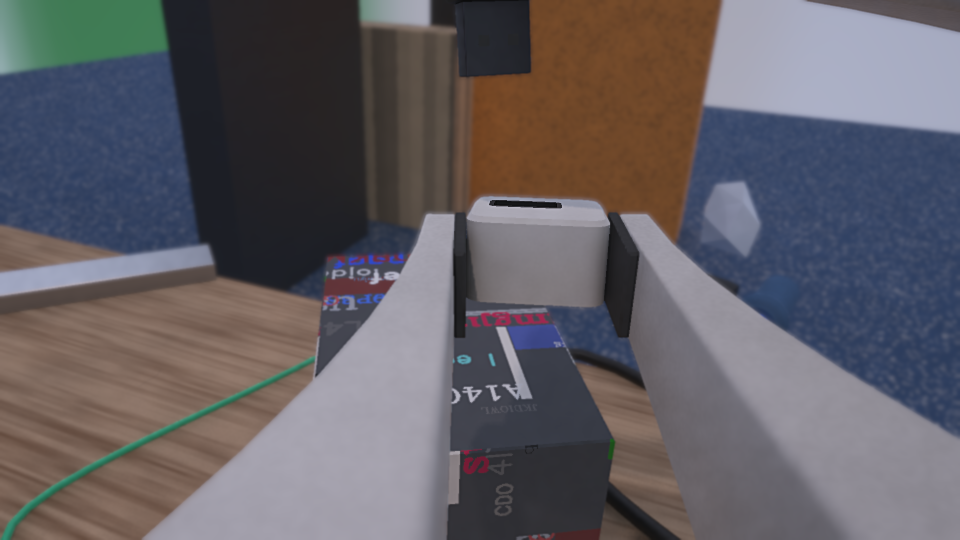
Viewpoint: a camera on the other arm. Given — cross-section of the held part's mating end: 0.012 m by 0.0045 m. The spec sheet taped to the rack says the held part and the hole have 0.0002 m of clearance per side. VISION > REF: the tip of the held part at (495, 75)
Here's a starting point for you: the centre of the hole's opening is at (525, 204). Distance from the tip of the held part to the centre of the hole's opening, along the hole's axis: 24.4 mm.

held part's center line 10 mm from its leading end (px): (492, 13)
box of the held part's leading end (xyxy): [458, 73, 532, 77]
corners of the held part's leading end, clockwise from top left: (458, 77), (521, 73), (532, 73), (466, 77)
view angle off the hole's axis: 80°
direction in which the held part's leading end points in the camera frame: [0.05, 0.95, 0.30]
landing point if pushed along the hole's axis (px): (491, 214)

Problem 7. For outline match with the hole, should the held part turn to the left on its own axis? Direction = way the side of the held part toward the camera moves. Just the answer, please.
yes

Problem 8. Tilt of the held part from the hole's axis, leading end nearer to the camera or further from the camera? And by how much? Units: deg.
further, 1°

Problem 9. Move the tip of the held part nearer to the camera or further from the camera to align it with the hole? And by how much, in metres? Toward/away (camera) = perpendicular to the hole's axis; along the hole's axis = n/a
further, 0.011 m

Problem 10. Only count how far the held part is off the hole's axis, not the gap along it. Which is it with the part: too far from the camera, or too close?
Too close to the camera, 11 mm.

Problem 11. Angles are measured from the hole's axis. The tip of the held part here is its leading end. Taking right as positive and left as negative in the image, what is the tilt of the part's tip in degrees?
4°

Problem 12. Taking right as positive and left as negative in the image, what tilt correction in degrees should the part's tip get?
-4°

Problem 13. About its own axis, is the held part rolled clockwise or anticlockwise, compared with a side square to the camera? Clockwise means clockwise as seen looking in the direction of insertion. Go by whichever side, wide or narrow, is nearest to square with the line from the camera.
anticlockwise
